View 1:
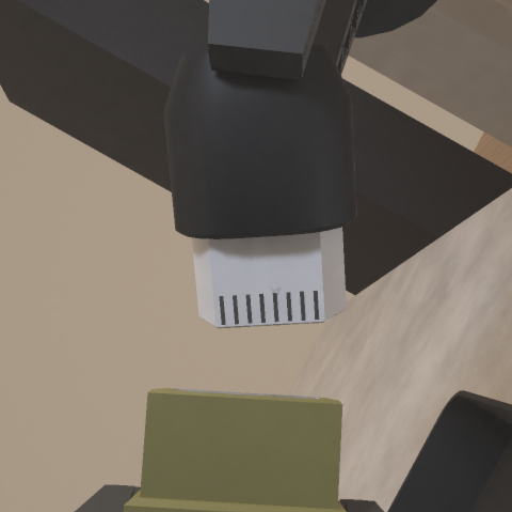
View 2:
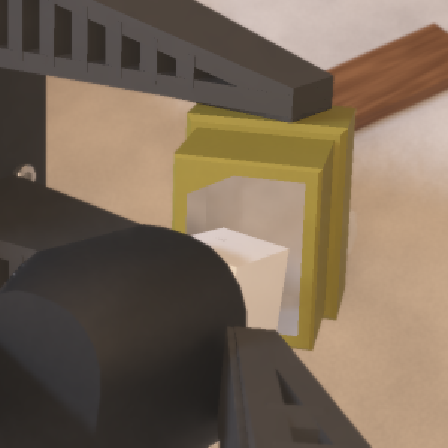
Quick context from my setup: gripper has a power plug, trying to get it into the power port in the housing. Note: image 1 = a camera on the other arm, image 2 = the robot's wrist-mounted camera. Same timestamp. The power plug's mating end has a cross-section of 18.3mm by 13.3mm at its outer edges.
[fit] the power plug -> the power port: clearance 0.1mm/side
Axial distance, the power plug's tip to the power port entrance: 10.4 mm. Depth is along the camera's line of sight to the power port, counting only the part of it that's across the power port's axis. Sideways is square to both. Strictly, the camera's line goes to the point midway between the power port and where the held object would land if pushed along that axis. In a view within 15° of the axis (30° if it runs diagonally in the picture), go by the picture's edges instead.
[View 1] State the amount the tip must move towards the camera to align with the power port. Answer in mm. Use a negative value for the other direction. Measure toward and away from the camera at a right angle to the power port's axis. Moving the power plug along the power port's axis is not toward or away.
0

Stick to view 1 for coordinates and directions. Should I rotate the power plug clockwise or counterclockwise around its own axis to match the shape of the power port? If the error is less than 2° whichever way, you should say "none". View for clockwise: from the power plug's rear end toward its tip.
Counterclockwise

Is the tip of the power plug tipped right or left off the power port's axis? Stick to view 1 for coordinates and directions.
Right

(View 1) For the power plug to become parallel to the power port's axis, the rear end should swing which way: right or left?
Right

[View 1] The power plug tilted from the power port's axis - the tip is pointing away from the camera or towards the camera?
Away

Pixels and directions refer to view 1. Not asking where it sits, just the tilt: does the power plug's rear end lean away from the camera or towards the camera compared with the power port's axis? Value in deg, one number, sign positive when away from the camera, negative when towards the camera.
-20
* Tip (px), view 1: (272, 311)
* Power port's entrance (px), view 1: (246, 393)
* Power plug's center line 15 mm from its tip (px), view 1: (264, 191)
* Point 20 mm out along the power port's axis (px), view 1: (255, 234)
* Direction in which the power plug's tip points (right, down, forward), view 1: [0.07, 0.97, 0.23]
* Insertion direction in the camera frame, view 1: [-0.06, 0.99, -0.11]
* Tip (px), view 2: (223, 312)
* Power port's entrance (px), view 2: (242, 253)
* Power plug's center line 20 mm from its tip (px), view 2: (111, 359)
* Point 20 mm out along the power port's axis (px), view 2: (204, 327)
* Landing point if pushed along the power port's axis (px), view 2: (241, 275)
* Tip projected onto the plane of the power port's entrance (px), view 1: (267, 395)

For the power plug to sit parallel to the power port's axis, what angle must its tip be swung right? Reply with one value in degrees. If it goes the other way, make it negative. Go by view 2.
-22

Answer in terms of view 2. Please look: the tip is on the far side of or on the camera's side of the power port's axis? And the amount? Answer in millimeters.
3 mm to the far side

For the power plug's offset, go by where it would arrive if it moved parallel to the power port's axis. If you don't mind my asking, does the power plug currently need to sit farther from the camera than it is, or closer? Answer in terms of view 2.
closer
